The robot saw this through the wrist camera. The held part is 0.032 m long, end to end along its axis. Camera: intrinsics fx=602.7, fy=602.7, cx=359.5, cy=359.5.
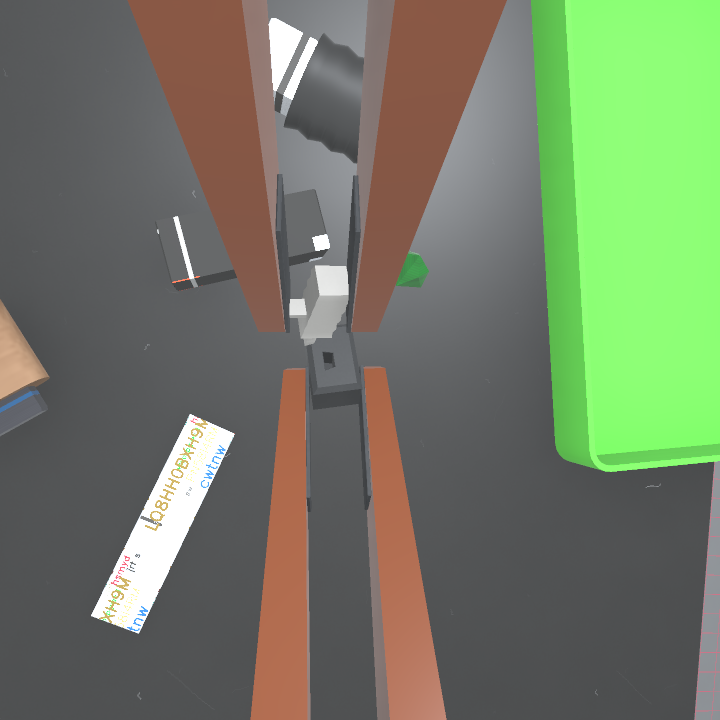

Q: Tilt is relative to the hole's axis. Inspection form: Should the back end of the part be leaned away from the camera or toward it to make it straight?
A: The back end should be leaned 2.4° toward the camera.
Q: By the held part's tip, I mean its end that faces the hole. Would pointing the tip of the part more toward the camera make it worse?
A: Yes
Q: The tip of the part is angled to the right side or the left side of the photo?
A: It is angled to the left side.
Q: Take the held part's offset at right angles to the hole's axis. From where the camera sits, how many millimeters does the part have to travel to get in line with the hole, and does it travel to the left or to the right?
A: 7 mm, to the right
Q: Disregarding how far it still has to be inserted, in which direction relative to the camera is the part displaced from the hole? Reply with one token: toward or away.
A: away
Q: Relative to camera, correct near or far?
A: Near
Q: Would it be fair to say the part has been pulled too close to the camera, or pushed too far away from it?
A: pushed
